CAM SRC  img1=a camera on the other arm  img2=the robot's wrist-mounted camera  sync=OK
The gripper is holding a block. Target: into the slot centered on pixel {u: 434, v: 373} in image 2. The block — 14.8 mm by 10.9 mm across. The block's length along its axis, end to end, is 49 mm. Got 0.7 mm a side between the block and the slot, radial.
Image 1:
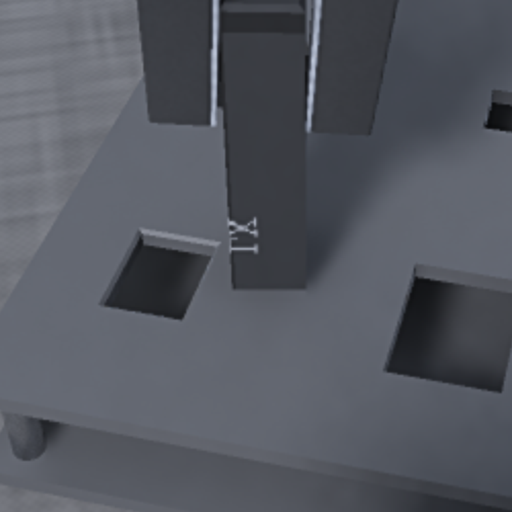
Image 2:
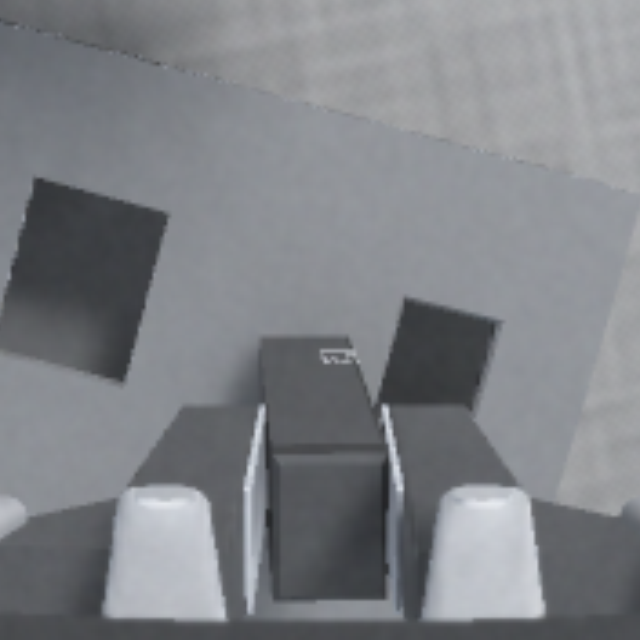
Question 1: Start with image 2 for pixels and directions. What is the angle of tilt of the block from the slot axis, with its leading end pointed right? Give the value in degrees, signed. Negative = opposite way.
1
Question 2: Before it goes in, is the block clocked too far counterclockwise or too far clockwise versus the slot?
counterclockwise
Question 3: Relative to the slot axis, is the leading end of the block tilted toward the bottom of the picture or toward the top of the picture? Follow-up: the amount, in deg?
up, 2 degrees
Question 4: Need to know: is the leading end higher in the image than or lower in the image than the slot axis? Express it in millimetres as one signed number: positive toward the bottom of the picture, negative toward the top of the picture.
1.9
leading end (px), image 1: (270, 259)
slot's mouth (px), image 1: (161, 272)
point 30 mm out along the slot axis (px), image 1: (138, 116)
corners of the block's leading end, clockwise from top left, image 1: (241, 231), (301, 231), (300, 289), (237, 289)
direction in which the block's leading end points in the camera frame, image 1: [-0.05, 0.74, 0.67]
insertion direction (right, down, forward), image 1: [-0.03, 0.71, 0.70]
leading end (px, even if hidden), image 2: (303, 392)
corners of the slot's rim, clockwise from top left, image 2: (405, 301), (498, 324), (463, 444), (370, 423)
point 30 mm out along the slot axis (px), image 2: (480, 433)
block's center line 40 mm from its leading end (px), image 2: (324, 499)
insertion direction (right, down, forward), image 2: [-0.09, -0.02, 1.00]
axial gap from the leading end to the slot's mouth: 0.5 mm
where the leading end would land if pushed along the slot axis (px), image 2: (303, 392)
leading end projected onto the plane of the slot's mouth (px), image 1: (270, 262)
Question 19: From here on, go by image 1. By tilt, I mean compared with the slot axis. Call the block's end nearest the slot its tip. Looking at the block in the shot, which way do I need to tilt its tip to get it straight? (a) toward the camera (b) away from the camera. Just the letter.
b
